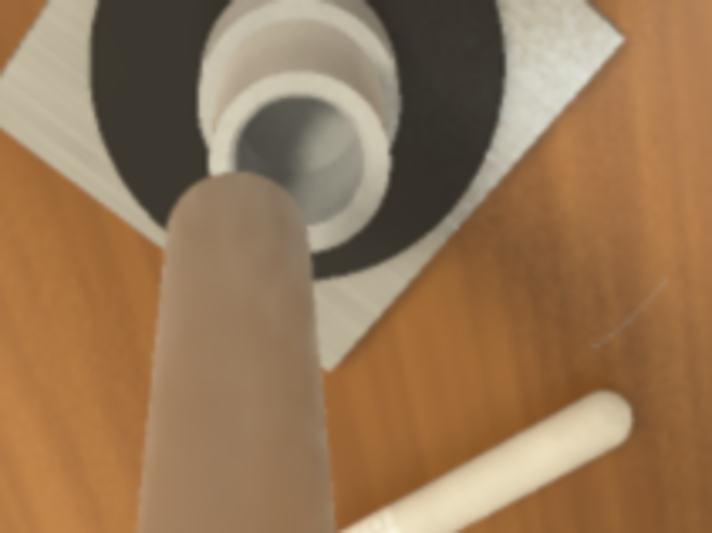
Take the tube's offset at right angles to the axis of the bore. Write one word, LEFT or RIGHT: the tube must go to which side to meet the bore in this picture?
RIGHT

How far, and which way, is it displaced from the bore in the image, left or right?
6 mm left

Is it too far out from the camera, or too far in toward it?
Too far in toward the camera, 4 mm.

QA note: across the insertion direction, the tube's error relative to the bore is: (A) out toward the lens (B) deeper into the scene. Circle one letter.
A

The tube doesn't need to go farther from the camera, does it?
Yes, it does.

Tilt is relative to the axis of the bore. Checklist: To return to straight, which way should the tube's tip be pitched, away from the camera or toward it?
The tip should be pitched 3.3° toward the camera.

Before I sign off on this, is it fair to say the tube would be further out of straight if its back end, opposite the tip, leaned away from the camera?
No
